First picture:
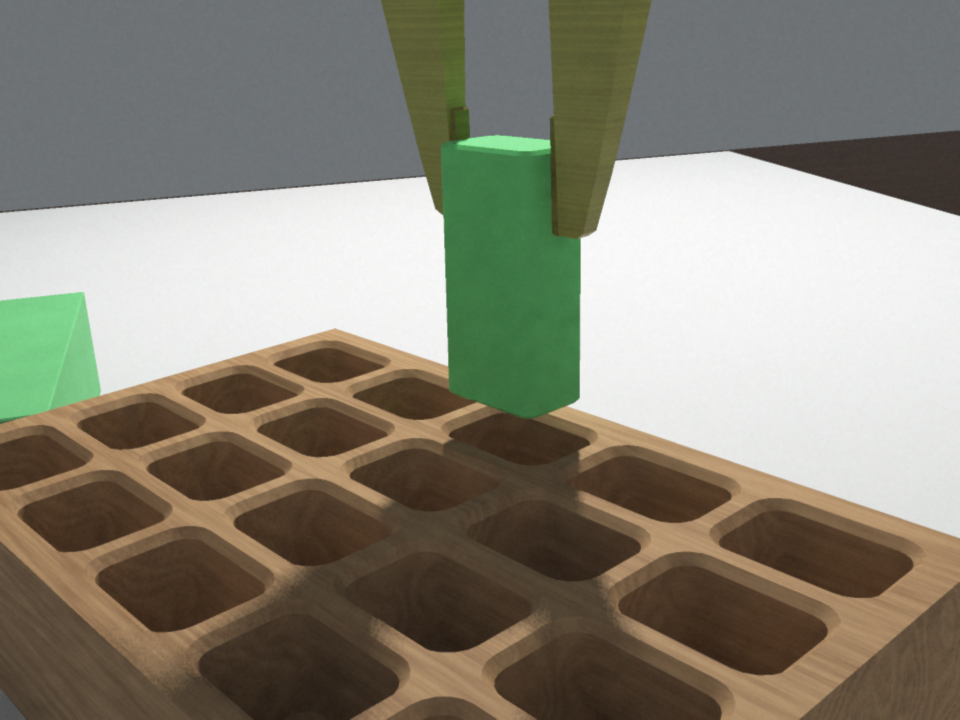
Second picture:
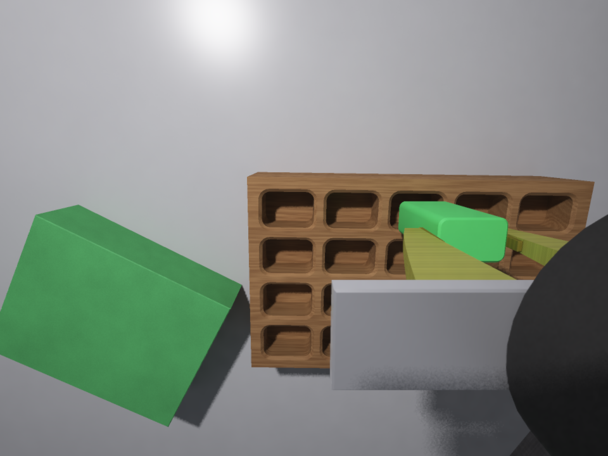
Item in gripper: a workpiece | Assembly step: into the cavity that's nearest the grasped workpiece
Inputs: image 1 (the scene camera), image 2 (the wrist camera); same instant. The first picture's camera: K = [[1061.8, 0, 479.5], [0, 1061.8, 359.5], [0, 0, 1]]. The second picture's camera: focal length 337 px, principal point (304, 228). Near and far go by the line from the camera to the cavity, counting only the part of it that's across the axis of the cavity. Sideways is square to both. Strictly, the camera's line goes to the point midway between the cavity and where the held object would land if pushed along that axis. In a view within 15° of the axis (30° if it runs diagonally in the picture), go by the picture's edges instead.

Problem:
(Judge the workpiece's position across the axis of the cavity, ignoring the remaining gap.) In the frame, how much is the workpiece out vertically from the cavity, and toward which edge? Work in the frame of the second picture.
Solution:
1.1 mm, toward the bottom edge
